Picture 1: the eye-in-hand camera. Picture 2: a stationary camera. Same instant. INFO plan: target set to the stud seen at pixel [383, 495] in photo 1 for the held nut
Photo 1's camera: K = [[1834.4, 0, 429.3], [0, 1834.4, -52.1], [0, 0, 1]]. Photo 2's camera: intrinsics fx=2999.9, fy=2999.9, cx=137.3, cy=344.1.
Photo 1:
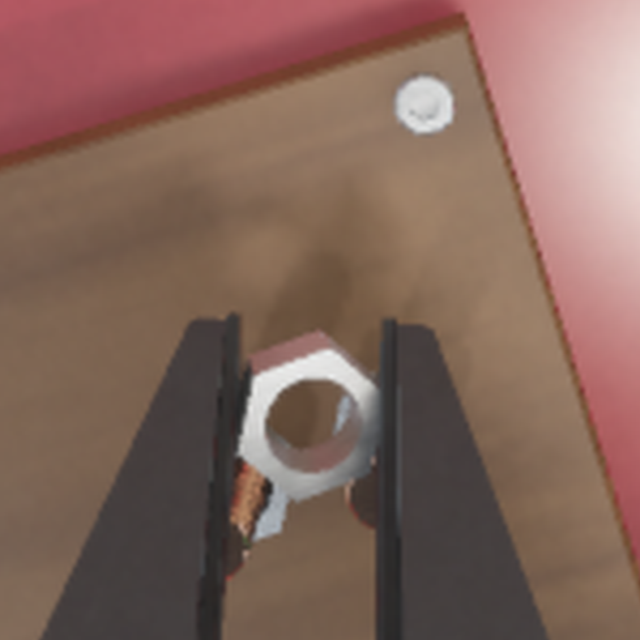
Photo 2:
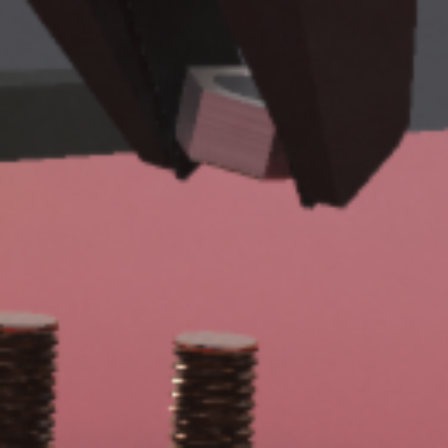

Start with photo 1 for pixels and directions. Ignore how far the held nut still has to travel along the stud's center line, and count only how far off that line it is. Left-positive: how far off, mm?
7.2 mm
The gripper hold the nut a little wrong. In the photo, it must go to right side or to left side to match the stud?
Right side
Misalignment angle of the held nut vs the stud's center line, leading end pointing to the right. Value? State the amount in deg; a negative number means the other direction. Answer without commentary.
-13
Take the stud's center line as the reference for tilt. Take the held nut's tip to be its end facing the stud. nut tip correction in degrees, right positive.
13
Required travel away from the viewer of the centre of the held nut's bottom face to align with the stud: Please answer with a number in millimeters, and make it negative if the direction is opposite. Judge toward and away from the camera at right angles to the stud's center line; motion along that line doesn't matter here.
9.6
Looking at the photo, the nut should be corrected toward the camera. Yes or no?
No
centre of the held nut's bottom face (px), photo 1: (303, 402)
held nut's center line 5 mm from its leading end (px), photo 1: (313, 424)
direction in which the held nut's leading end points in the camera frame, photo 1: [-0.21, -0.07, 0.98]
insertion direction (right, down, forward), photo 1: [0.01, -0.05, 1.00]
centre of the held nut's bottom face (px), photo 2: (245, 158)
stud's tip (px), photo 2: (215, 338)
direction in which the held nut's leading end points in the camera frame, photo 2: [-0.21, 0.93, 0.32]
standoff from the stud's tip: 10.8 mm
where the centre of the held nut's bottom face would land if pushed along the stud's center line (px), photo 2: (237, 310)
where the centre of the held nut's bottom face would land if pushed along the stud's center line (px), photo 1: (314, 361)
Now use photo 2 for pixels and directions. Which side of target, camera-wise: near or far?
Far.
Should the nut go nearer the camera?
Yes
